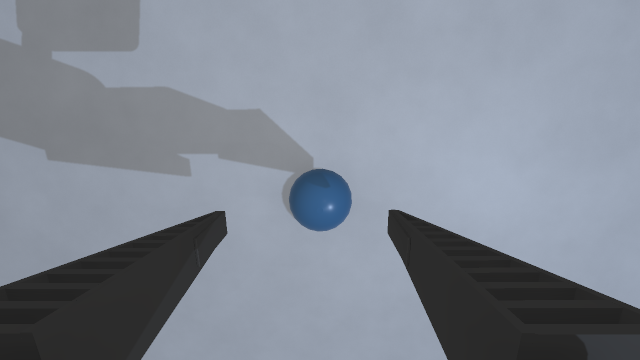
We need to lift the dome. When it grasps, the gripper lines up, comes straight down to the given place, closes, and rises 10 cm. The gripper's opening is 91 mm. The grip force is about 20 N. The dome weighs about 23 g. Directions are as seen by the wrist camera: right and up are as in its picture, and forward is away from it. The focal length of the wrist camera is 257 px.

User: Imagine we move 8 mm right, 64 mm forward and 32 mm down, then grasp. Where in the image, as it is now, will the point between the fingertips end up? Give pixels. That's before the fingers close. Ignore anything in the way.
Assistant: [320, 248]

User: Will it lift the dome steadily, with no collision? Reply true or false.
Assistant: false

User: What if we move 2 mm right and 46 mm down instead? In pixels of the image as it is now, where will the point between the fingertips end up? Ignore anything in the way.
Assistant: [310, 303]

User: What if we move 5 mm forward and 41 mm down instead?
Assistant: [307, 290]

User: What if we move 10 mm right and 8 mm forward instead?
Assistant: [323, 219]

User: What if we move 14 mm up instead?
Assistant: [306, 197]
